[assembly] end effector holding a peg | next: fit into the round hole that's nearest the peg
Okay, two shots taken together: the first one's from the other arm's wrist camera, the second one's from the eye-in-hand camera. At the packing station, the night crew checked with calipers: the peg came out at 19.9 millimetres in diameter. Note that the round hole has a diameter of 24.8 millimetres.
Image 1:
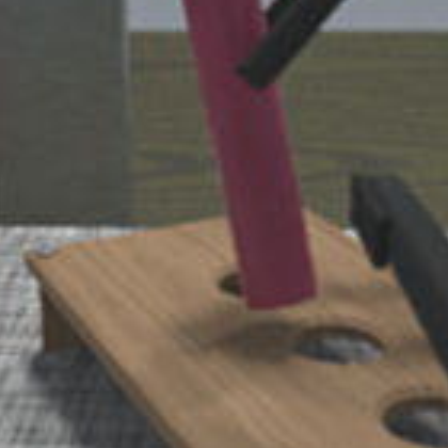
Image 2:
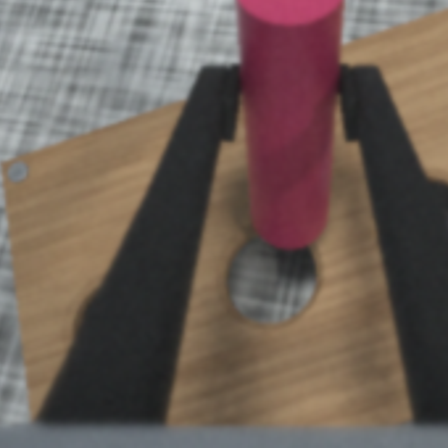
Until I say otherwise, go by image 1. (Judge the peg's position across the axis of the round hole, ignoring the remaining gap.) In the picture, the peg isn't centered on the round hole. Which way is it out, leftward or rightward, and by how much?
Leftward, 14.5 mm
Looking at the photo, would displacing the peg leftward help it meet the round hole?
No
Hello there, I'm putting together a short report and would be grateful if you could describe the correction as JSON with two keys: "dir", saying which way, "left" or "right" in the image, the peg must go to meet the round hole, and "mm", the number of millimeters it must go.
{"dir": "right", "mm": 14.5}
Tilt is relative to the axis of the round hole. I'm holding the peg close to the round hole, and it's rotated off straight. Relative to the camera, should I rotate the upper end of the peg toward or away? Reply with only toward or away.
toward
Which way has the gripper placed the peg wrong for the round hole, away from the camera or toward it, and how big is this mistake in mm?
Away from the camera, 3.7 mm.
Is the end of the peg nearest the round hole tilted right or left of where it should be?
right
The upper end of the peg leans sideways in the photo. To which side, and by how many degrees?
Left, 12°
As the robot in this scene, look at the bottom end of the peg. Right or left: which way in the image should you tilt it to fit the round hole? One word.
left
